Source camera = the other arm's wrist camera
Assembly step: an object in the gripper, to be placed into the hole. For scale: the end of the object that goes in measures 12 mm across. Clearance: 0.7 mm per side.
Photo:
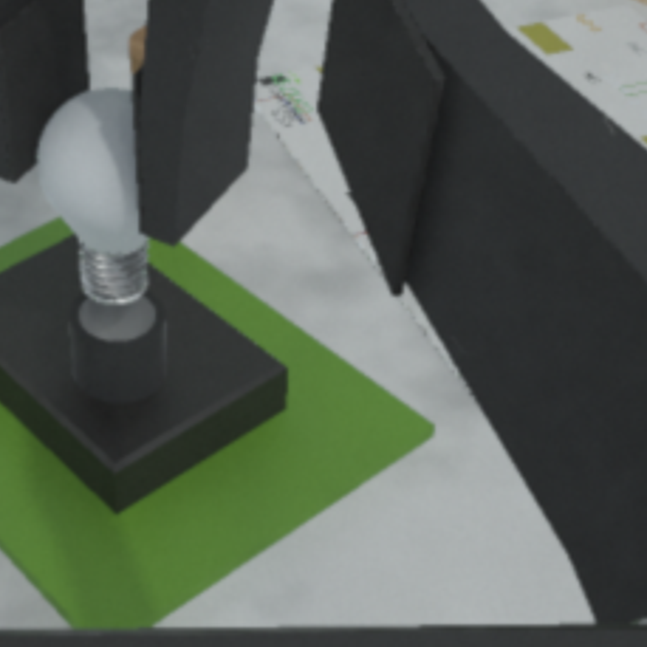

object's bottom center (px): (114, 283)
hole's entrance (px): (117, 314)
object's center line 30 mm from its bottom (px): (111, 146)
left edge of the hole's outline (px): (78, 315)
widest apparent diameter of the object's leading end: 66 px
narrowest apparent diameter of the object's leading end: 44 px
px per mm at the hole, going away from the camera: 3.8
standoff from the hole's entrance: 5.8 mm
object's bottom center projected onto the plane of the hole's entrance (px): (115, 308)
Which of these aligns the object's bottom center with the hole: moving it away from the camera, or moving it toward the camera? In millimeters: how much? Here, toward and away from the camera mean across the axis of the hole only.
toward, 1.7 mm
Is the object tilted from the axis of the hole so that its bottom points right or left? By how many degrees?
left, 1°
